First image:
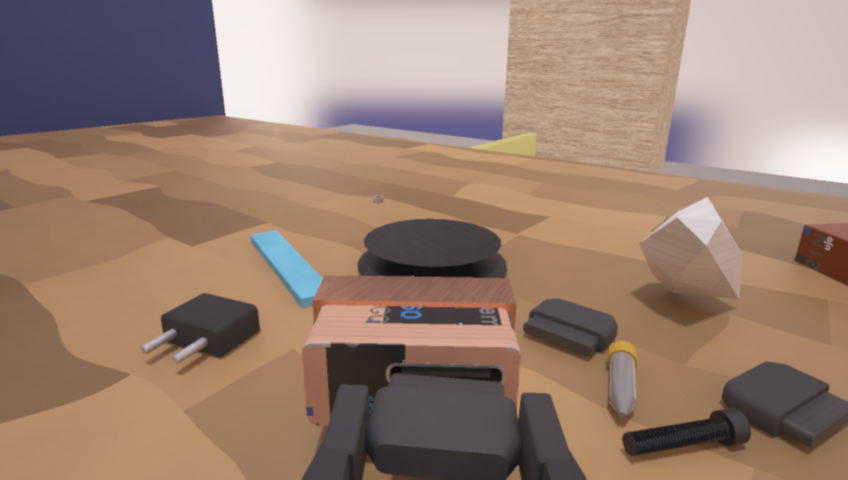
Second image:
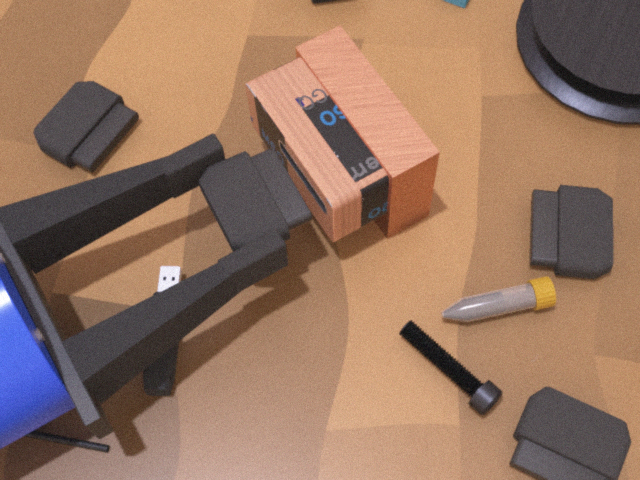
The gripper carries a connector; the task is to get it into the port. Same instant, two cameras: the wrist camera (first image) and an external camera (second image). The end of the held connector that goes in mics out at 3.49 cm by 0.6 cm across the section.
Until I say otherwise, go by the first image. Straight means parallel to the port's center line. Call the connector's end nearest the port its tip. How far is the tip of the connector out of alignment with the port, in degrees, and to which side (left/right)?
4 degrees, right
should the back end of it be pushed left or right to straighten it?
right
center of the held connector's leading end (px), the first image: (446, 385)
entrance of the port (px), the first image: (445, 375)
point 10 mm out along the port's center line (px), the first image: (446, 395)
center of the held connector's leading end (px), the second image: (292, 183)
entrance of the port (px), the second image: (302, 176)
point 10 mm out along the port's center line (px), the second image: (280, 188)
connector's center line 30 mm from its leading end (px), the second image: (222, 214)
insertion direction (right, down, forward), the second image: [0.85, -0.47, 0.22]
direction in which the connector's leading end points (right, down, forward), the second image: [0.89, -0.41, 0.20]
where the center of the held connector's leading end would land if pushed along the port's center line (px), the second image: (302, 177)
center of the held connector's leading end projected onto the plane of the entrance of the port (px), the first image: (446, 376)
